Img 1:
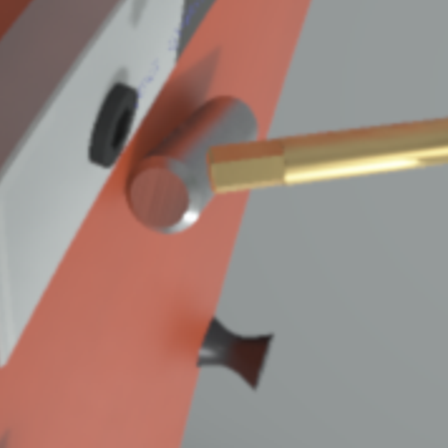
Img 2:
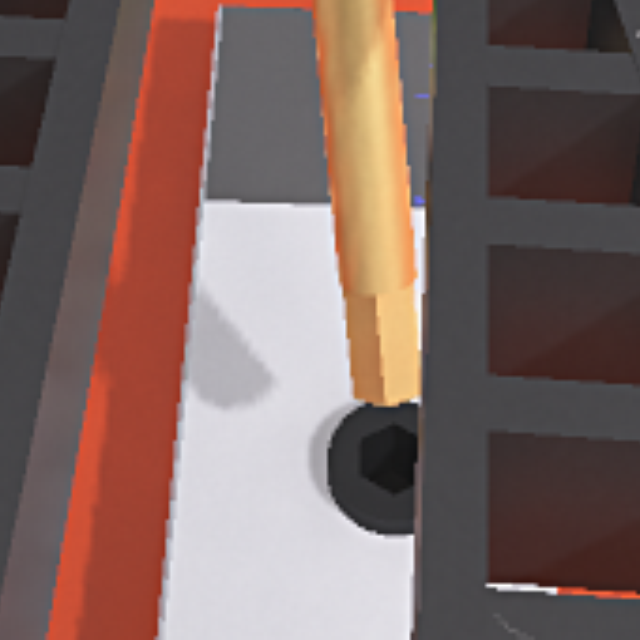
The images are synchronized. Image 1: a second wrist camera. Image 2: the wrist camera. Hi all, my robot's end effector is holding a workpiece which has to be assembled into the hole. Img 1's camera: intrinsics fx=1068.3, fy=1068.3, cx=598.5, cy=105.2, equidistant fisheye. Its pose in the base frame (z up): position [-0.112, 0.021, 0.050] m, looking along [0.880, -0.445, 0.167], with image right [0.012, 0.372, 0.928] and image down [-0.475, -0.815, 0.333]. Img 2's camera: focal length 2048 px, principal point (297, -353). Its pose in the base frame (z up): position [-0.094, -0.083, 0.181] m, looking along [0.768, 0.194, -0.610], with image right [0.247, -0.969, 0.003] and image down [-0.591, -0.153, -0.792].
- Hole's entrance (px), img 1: (121, 128)
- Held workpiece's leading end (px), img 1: (209, 170)
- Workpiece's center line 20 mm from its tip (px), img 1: (351, 152)
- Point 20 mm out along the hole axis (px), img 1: (254, 177)
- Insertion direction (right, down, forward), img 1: [-0.93, -0.33, -0.17]
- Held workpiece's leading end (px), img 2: (388, 390)
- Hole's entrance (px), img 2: (394, 458)
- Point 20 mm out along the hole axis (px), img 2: (401, 325)
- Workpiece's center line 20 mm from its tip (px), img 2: (367, 162)
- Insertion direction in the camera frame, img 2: [0.00, 0.79, 0.61]
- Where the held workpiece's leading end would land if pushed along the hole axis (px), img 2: (383, 482)
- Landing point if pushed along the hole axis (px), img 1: (114, 134)

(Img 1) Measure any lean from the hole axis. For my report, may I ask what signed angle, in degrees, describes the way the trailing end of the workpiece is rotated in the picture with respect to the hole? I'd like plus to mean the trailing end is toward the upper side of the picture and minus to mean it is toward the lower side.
+26.6°

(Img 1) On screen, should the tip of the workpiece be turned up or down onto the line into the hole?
up

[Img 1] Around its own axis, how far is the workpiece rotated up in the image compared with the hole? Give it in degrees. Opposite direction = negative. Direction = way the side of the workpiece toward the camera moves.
2.0

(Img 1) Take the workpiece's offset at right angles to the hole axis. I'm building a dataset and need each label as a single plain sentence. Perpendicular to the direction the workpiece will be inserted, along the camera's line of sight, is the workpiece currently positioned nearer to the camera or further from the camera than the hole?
It is positioned nearer to the camera.

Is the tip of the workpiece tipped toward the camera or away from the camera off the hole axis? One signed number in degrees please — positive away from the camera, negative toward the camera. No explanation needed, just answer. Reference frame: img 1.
-15.4

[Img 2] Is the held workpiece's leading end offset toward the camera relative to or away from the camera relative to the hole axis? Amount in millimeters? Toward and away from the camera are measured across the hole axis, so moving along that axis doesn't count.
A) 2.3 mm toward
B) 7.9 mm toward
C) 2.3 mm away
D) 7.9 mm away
A

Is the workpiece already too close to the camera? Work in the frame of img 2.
Yes
